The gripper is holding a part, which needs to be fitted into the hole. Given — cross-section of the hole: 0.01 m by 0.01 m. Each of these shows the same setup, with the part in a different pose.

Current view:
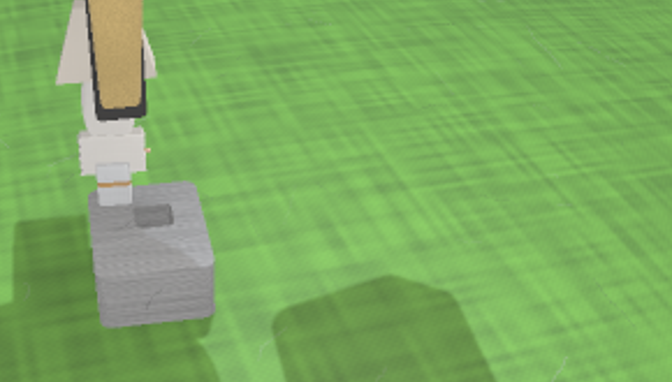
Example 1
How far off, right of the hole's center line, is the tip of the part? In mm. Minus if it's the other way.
-9.5
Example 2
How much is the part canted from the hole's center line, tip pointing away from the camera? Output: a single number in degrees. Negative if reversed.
-8
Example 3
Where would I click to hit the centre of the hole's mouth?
(153, 215)
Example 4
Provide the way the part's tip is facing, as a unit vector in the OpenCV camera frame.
[0.03, 0.82, 0.57]

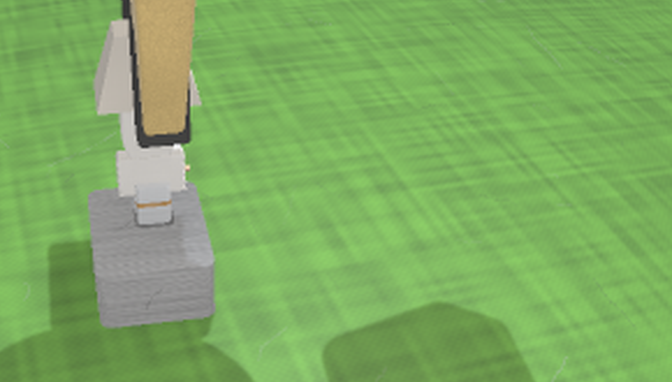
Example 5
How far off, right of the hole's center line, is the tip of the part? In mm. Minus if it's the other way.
0.0
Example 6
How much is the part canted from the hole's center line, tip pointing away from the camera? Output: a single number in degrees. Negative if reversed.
0
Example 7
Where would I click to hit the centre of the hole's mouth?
(153, 215)
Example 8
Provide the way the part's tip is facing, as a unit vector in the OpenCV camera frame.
[0.02, 0.73, 0.68]

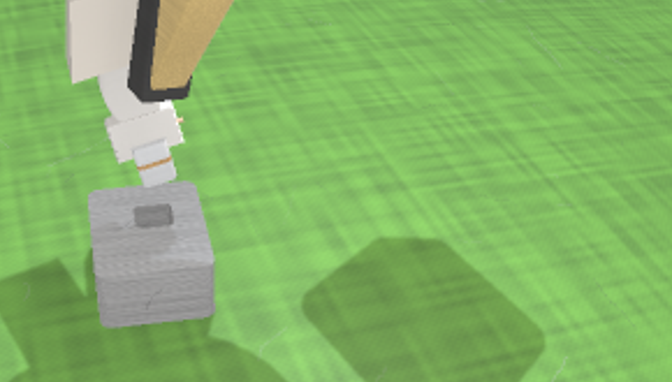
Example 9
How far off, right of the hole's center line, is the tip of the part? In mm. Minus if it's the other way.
1.8
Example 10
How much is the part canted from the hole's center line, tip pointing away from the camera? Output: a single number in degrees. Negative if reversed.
0
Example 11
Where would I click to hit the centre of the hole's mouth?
(153, 215)
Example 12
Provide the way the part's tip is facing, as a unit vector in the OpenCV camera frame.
[0.23, 0.70, 0.67]

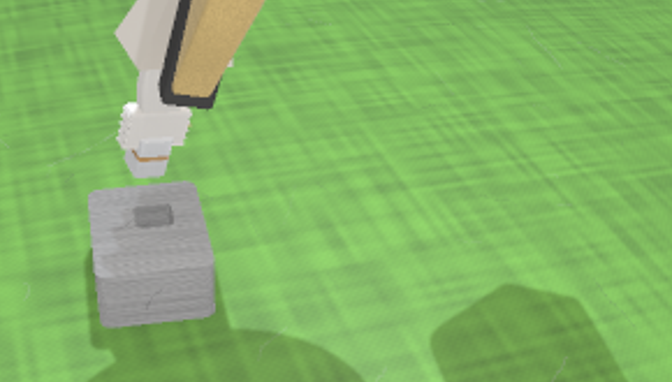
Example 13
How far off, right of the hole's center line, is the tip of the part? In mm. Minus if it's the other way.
-1.7
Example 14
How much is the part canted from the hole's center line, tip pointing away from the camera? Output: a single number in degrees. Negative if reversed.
5
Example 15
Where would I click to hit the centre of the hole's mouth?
(153, 215)
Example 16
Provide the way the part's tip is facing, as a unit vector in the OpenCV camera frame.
[-0.22, 0.67, 0.71]
